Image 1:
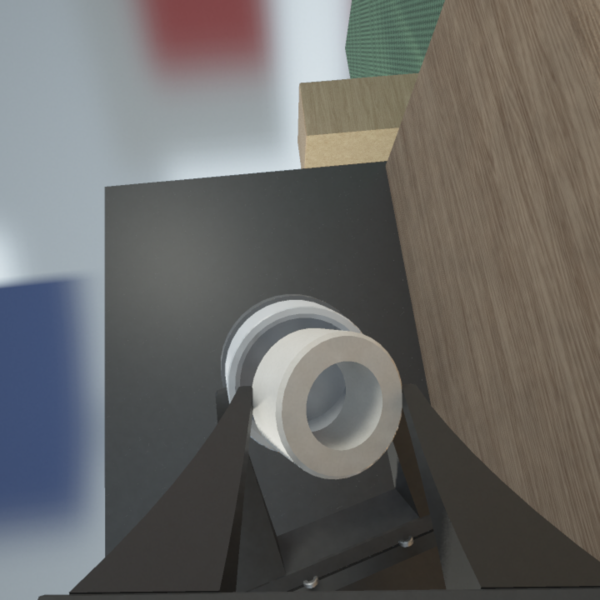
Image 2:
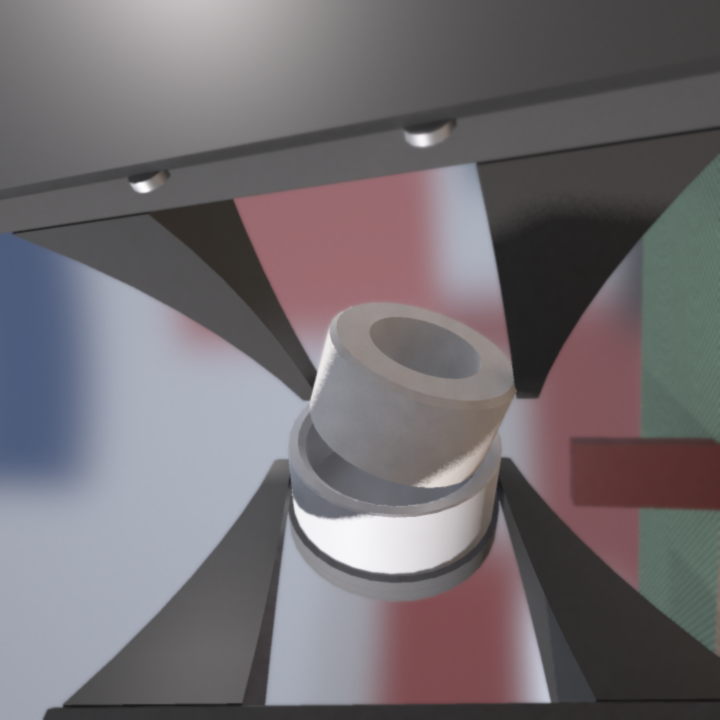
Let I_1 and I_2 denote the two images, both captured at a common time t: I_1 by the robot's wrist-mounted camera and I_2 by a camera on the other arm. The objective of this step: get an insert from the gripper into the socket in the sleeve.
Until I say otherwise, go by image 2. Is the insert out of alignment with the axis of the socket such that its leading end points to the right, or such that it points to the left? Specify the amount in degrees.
Left, 15 degrees

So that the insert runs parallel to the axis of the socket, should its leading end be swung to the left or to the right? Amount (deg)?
Right, 15 degrees

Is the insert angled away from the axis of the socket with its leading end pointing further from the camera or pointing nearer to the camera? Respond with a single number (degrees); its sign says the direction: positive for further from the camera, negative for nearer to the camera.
-3

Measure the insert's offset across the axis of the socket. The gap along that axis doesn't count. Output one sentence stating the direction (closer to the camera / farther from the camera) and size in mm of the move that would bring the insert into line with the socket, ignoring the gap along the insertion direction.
Move it 2.3 mm farther from the camera.

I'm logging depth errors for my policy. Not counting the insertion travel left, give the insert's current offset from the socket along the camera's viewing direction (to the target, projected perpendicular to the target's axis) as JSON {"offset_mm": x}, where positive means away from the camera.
{"offset_mm": -2.3}
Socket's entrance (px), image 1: x=304, y=381
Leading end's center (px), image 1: x=312, y=392
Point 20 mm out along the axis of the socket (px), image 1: x=319, y=402
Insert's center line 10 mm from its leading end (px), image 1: x=328, y=398
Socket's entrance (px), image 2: x=393, y=434
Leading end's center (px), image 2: x=398, y=422
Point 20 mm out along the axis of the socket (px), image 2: x=395, y=359
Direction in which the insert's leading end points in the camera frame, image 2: [-0.25, 0.84, 0.48]
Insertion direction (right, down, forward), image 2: [0.02, 0.85, 0.53]
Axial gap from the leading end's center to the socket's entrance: 5.4 mm
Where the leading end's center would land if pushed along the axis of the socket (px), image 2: x=397, y=441
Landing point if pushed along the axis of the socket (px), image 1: x=308, y=387

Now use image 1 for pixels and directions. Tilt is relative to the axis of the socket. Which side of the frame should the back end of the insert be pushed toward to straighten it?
Left

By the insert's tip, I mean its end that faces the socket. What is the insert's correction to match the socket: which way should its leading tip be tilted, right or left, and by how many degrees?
Right, 14 degrees
